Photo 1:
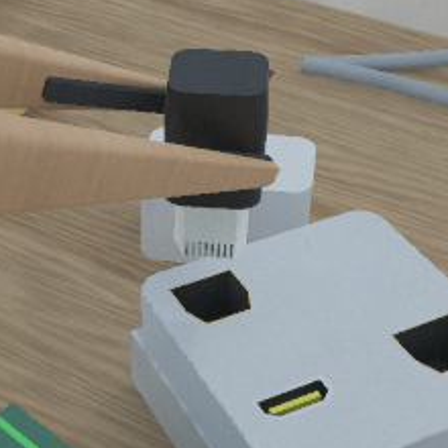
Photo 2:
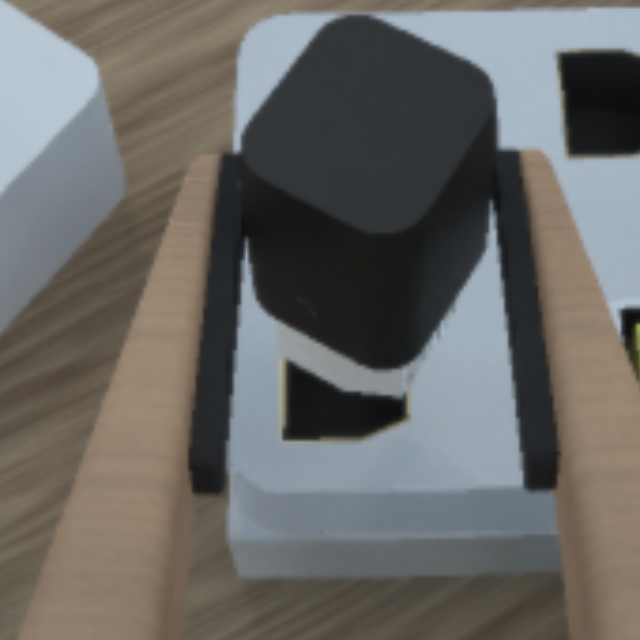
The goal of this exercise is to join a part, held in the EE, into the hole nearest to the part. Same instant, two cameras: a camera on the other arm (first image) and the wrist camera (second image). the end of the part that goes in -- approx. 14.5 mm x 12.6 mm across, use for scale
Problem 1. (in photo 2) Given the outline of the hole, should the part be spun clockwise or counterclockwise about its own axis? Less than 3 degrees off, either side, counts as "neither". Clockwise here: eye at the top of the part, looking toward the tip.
Counterclockwise

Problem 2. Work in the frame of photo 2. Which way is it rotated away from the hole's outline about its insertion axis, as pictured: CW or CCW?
CW

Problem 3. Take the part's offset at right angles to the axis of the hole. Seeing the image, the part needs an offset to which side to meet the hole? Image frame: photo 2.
The left

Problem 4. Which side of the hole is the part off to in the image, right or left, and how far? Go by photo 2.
Right, 3.0 mm

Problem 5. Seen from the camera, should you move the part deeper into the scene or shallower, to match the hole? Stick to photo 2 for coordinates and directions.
Deeper

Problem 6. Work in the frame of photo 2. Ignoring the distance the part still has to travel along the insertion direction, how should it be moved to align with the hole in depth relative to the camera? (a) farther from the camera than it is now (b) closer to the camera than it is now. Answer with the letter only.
a
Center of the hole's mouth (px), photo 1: x=214, y=297
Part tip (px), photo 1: x=210, y=238
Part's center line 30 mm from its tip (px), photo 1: x=216, y=111
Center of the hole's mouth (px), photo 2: x=345, y=375
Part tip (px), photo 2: x=372, y=327
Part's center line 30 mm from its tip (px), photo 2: x=370, y=173
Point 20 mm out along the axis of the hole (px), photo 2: x=341, y=297
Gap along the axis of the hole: 0.0200 m
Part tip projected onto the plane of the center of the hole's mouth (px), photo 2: x=373, y=402
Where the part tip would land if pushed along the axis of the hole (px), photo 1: x=207, y=310
